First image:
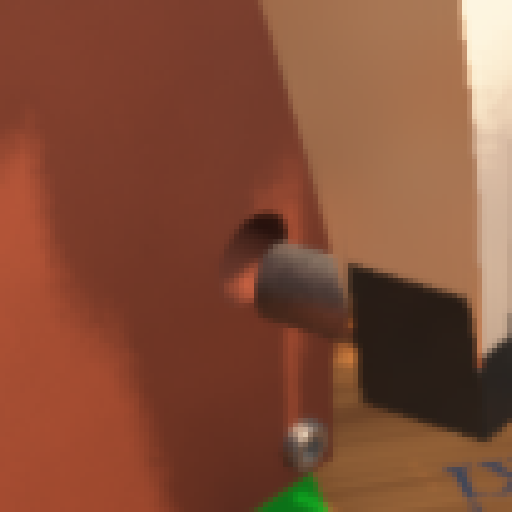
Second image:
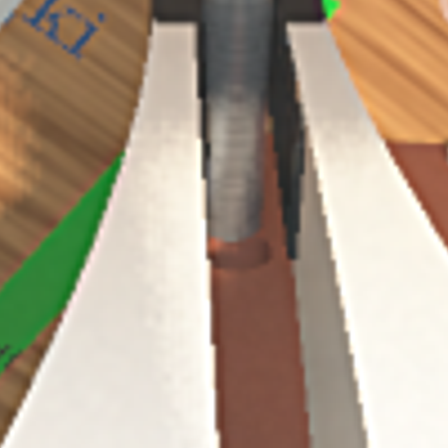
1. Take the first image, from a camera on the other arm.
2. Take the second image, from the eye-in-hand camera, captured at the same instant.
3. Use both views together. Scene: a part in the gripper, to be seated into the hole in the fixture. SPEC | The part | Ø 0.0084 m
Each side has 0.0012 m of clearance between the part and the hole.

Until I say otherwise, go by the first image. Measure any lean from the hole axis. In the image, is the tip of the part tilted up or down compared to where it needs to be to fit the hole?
down
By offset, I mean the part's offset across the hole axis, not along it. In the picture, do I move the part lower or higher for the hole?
Move it higher in the picture.
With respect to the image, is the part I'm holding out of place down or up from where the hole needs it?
down
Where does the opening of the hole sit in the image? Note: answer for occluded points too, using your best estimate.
[253, 258]
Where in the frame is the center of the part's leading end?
[278, 281]
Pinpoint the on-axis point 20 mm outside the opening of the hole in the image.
[399, 336]
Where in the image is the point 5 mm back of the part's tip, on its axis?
[316, 292]
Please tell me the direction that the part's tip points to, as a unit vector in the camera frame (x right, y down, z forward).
[-0.72, -0.23, 0.66]
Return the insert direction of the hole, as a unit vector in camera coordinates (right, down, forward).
[-0.67, -0.39, 0.63]
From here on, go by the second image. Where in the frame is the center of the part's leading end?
[229, 220]
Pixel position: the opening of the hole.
[230, 248]
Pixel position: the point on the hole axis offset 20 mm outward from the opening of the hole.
[248, 109]
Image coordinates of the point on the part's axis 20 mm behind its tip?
[234, 90]
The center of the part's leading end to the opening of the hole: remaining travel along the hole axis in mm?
3 mm
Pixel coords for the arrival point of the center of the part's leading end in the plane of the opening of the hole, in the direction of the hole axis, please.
[227, 242]
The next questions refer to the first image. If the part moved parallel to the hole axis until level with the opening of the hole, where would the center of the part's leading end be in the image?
[255, 268]
